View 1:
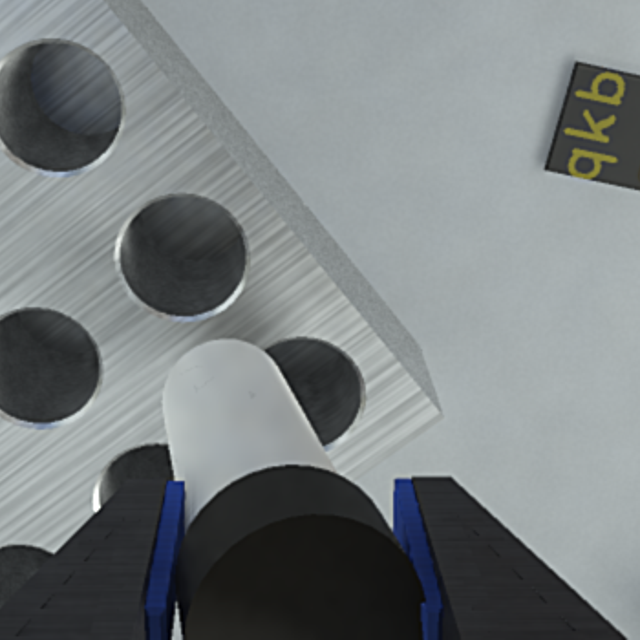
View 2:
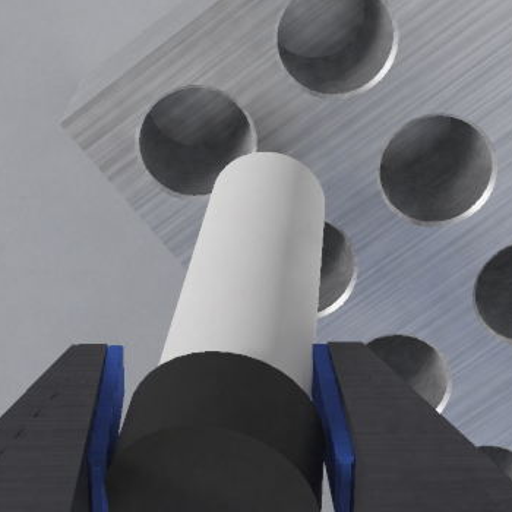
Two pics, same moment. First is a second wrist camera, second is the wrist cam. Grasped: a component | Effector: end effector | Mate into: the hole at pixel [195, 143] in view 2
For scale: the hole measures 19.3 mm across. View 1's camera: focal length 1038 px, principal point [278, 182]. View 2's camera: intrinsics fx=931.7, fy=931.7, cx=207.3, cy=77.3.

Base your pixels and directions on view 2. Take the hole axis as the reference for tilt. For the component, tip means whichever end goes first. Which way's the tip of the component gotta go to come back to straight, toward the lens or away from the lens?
Away
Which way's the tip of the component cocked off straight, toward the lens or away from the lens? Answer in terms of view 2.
Toward
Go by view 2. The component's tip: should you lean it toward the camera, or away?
away
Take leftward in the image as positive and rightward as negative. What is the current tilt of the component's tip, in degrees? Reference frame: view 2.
-10°
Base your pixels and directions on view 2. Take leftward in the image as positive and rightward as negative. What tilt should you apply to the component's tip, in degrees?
10°
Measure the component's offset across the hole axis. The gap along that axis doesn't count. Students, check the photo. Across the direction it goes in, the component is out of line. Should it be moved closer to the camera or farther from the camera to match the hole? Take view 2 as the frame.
Closer
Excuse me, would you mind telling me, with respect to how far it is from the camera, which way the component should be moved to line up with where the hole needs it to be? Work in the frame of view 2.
Nearer the camera
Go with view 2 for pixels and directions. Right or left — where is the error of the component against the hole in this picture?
Right
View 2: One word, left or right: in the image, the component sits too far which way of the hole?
right
